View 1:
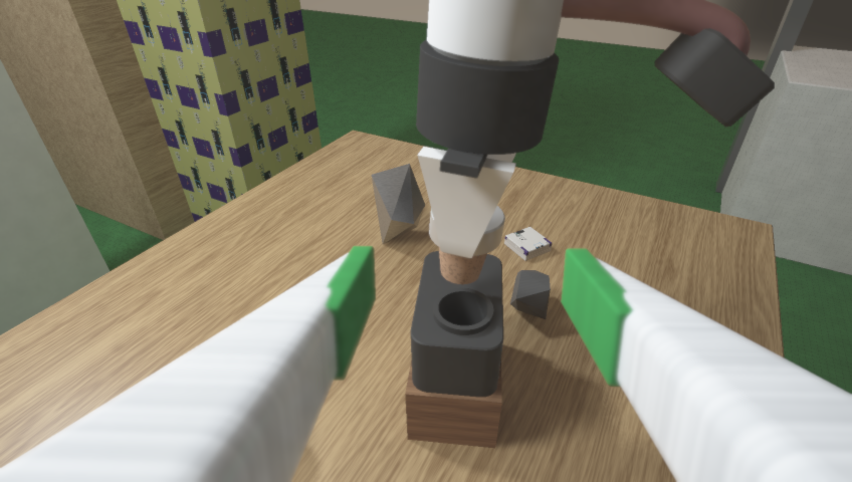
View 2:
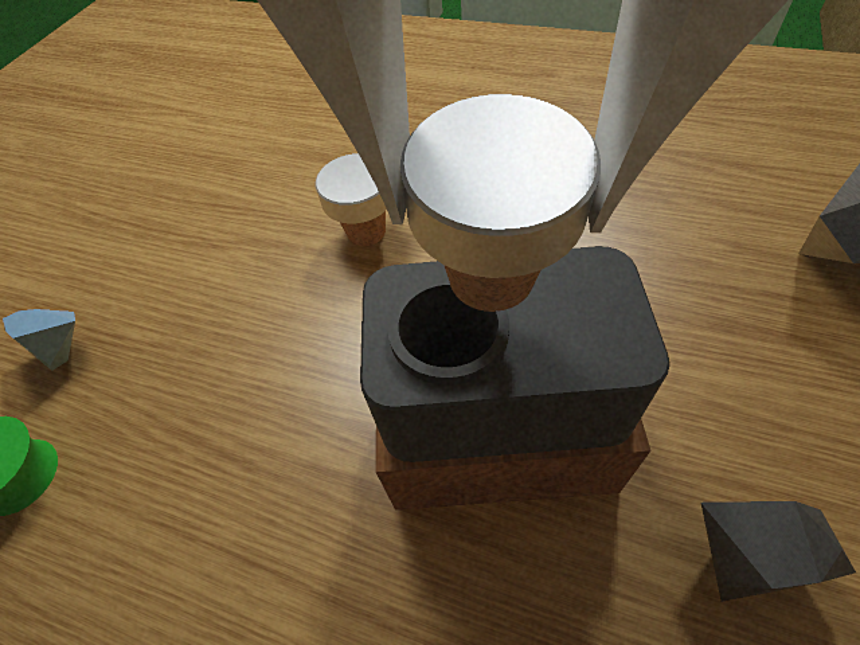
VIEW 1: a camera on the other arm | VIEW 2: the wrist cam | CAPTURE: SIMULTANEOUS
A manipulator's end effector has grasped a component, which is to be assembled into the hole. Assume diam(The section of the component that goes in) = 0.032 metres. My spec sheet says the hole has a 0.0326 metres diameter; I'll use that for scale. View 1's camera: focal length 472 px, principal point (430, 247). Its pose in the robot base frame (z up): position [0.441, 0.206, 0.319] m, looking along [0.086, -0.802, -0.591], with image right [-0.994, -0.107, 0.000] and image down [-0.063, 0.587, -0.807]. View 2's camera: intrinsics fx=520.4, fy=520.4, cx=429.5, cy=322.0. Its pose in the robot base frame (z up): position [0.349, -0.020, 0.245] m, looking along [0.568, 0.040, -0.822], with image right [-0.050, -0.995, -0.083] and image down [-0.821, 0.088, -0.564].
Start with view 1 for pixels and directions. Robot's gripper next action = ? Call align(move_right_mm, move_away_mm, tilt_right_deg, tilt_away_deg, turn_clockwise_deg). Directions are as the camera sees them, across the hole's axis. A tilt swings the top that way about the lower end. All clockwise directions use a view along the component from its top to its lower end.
align(3.2, -14.3, -4, -1, 0)
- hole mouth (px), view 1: (463, 307)
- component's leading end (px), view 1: (460, 271)
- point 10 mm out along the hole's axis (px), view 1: (463, 296)
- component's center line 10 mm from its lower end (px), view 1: (461, 259)
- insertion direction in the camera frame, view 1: [0.00, 0.81, 0.59]
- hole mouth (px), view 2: (448, 323)
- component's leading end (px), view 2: (491, 275)
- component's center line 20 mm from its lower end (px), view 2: (494, 231)
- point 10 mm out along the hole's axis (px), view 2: (446, 305)
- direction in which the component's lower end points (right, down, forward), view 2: [0.06, 0.51, 0.86]
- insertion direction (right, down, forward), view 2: [0.08, 0.56, 0.82]
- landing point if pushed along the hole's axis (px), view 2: (490, 311)
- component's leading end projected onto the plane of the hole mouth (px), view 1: (459, 292)
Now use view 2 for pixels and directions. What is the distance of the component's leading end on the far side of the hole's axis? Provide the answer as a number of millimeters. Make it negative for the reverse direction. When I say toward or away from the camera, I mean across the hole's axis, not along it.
+4
